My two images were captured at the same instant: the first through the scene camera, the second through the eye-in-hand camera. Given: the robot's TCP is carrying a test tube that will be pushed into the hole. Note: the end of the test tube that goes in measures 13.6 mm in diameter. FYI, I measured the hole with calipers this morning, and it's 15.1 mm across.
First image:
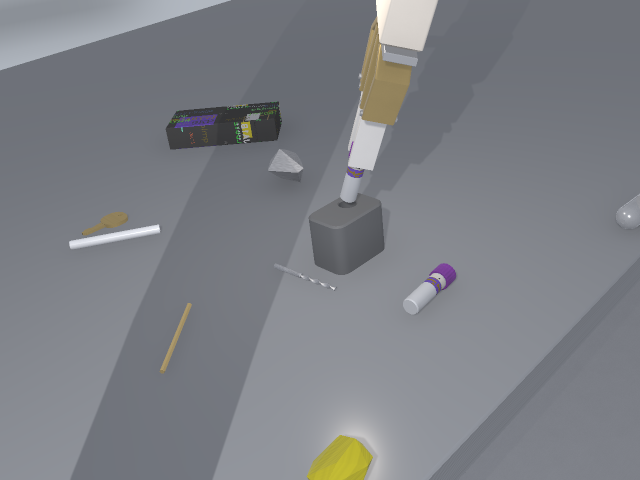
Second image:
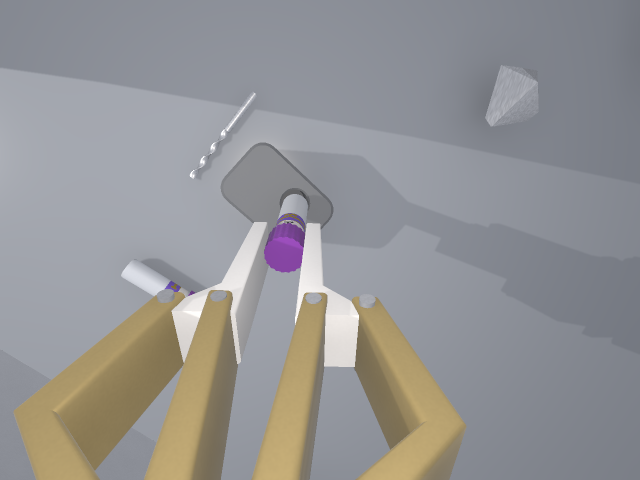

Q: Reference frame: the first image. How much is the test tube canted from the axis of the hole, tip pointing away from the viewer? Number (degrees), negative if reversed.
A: +11
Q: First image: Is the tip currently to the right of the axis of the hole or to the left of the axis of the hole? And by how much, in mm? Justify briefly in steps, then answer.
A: Tip at (347, 198), hole at (347, 203)
Gap along the axis ≈ 4.8 mm
Pushed straight in, it lands at (348, 203)
Its miss has a component of 0.8 px to the right
Scale that way ≈ 1.2 px/mm
Offset = 0.8 / 1.2 = 0.7 mm
So: 0.7 mm right
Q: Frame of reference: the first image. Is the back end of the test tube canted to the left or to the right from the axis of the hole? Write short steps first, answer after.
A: Tip at (347, 198)
30 mm back along its center line: (355, 169)
If it were straight, that would be at (344, 165)
The difference has a component of 10.8 px to the right
At about 1.24 px/mm, that's 10.8 / 1.24 = 8.7 mm
Its back end leans asin(8.7 / 30) = 17° that way, so its tip points to the left
So: Right
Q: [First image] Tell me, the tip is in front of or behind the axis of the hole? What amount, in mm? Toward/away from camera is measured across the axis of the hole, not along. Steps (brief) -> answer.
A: Tip at (347, 198), hole at (347, 203)
Gap along the axis ≈ 4.8 mm
Pushed straight in, it lands at (348, 203)
Its miss has a component of 0.1 px toward the viewer
Scale that way ≈ 0.55 px/mm
Offset = 0.1 / 0.55 = 0.2 mm
So: 0.2 mm in front
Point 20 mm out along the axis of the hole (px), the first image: (345, 181)
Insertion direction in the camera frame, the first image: [0.11, 0.86, 0.49]
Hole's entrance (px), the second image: (295, 203)
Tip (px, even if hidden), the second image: (295, 205)
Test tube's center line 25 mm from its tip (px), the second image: (291, 225)
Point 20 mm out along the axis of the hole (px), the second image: (298, 206)
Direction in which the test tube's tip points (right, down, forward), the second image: [0.02, -0.47, 0.88]
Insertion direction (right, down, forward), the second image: [-0.15, -0.18, 0.97]
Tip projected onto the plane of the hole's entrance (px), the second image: (294, 204)
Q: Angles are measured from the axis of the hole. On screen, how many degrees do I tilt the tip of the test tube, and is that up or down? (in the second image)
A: 17°, down
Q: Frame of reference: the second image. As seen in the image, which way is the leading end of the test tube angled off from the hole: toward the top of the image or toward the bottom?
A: top
